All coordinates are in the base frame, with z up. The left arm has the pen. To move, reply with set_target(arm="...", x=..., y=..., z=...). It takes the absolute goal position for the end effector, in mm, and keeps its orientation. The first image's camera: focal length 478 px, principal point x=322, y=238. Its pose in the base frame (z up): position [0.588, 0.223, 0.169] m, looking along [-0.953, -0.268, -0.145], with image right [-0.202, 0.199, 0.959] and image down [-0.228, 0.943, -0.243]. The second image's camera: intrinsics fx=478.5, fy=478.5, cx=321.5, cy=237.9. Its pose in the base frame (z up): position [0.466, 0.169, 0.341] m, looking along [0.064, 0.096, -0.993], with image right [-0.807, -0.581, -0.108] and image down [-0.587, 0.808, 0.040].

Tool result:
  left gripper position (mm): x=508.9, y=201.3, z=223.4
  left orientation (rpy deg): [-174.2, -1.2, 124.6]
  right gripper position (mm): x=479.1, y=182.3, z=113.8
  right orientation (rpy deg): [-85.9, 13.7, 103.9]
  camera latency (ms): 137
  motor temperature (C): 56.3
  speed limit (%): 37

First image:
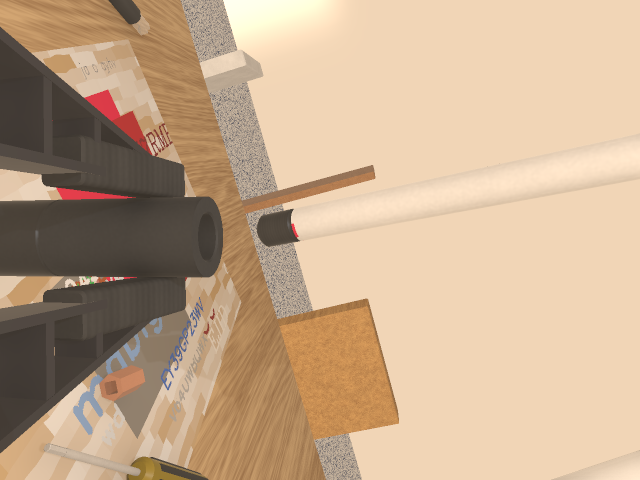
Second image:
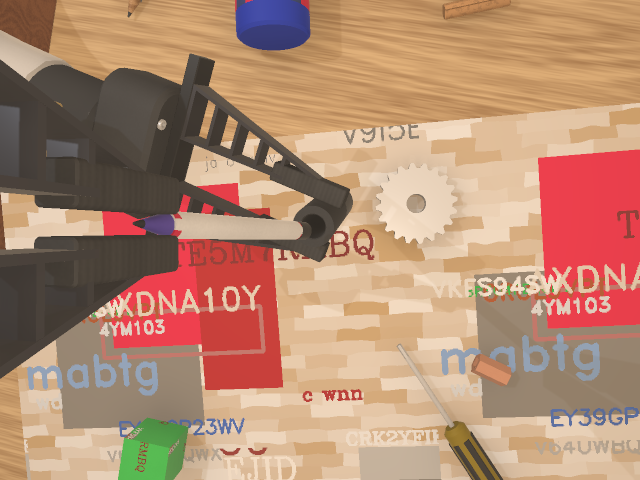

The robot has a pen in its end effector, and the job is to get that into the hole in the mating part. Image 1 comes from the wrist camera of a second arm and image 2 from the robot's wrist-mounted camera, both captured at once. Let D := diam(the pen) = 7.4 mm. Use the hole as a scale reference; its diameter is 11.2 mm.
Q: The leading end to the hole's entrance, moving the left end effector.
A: set_target(arm="left", x=508.3, y=199.0, z=209.9)
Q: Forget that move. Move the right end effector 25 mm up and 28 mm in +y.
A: set_target(arm="right", x=479.1, y=210.3, z=138.8)
